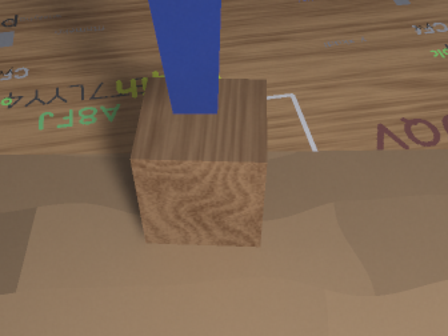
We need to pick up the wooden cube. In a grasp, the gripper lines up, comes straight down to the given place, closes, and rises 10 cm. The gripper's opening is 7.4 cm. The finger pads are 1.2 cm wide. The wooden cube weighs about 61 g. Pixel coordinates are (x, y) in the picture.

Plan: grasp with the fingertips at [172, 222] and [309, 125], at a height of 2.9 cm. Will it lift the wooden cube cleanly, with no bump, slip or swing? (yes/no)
no
